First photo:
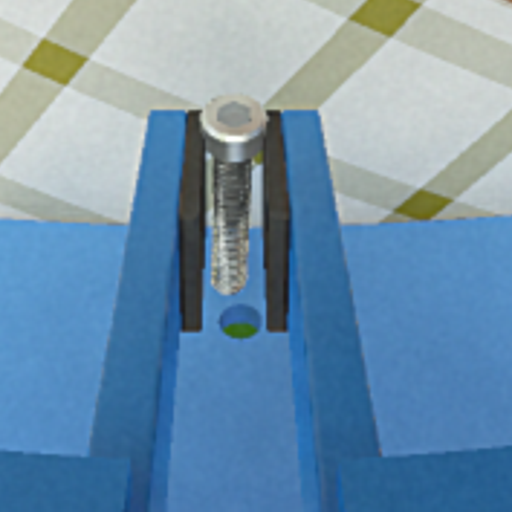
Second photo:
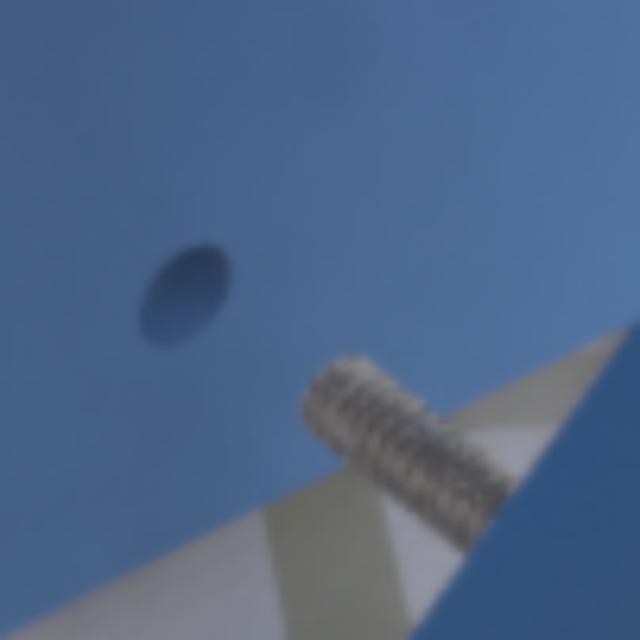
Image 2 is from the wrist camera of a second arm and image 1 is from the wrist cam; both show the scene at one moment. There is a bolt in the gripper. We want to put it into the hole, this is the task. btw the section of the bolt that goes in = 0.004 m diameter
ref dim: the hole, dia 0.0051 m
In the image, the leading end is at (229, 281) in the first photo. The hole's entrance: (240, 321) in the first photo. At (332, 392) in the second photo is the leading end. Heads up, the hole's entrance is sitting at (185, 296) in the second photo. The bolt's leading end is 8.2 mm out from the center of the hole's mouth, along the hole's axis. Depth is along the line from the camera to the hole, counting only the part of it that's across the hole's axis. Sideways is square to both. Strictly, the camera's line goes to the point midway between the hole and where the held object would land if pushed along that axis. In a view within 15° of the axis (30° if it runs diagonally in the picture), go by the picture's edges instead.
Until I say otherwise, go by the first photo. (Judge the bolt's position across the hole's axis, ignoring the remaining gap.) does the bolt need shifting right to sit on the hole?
yes

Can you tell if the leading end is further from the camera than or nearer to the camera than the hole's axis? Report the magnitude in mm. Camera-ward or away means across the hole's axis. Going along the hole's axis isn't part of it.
further, 0.7 mm

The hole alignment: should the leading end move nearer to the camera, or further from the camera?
nearer

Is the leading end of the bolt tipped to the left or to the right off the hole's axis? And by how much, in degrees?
left, 1°
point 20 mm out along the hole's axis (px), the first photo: (241, 229)
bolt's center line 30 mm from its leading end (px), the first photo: (234, 116)
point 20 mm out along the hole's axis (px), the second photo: (499, 535)
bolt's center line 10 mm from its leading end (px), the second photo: (488, 515)
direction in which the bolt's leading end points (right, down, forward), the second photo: [-0.71, -0.48, 0.52]
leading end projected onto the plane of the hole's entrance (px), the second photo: (209, 298)
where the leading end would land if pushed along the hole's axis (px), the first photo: (229, 316)
